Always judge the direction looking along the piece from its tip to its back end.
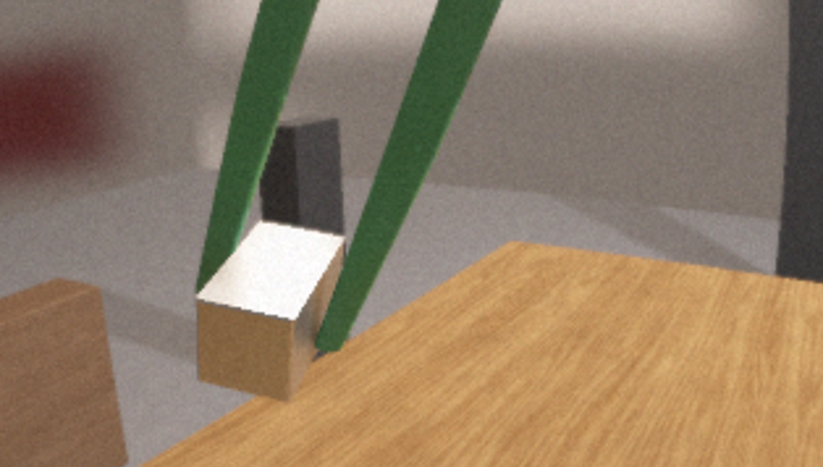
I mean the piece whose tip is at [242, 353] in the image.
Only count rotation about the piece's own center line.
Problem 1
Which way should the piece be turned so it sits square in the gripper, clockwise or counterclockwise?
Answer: Clockwise
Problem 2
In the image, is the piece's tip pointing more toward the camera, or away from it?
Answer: Toward
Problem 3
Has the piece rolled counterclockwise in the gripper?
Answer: Yes
